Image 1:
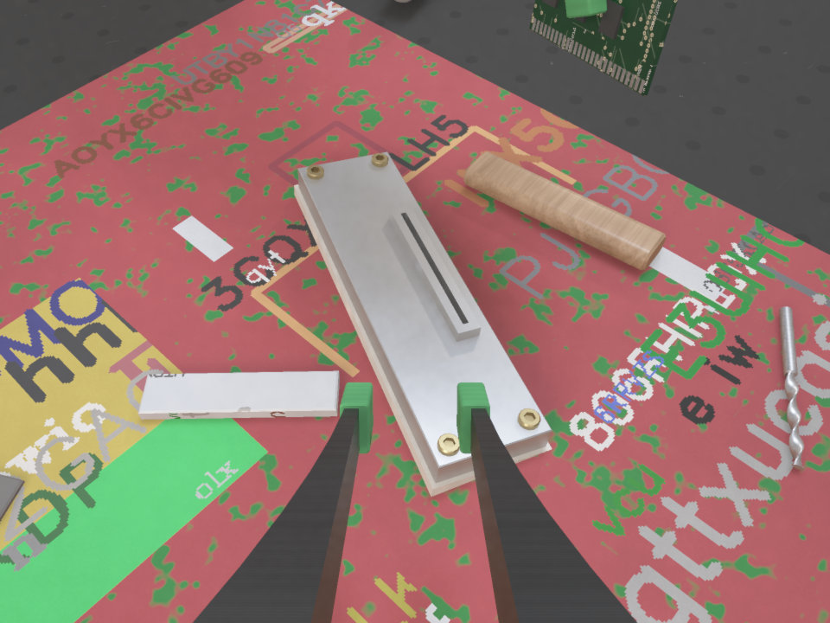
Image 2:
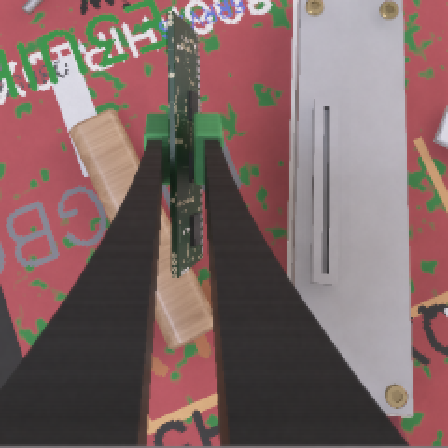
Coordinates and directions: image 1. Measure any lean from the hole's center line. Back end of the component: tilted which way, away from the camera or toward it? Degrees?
Away from the camera, 13°

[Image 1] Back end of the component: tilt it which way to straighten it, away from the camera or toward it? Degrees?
Toward the camera, 13°

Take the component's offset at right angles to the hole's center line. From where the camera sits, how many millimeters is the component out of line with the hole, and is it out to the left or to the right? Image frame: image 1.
33.3 mm, to the right

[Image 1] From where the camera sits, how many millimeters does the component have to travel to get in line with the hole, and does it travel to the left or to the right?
33.3 mm, to the left

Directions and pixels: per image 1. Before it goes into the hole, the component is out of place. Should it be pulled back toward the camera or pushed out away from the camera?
Pulled back
